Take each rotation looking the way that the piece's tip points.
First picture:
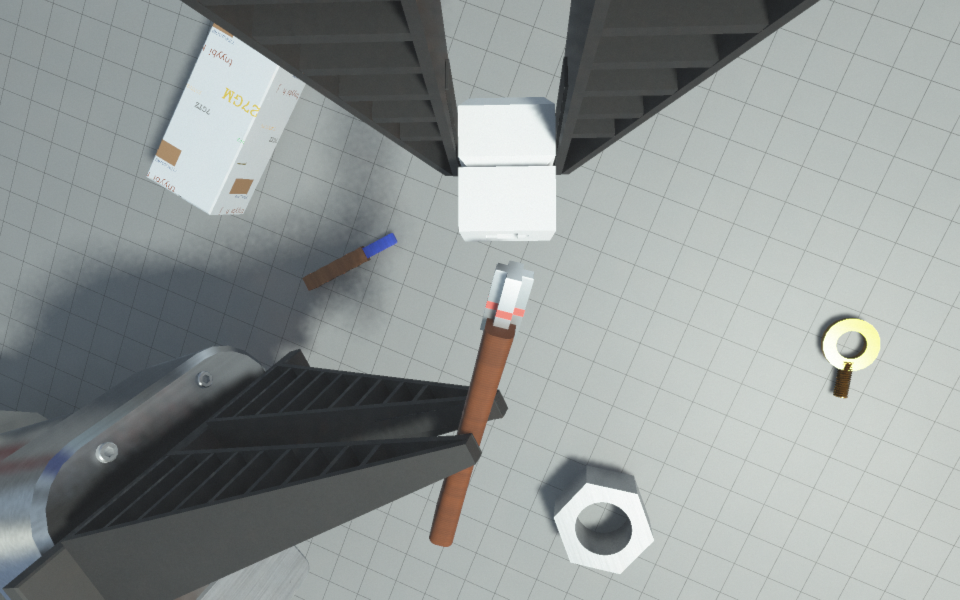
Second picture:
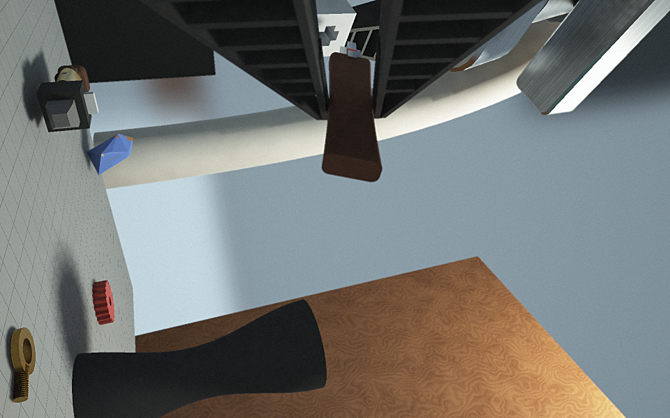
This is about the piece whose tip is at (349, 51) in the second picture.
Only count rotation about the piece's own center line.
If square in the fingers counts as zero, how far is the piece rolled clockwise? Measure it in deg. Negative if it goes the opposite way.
14.8
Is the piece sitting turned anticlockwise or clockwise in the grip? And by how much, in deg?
14.8° clockwise
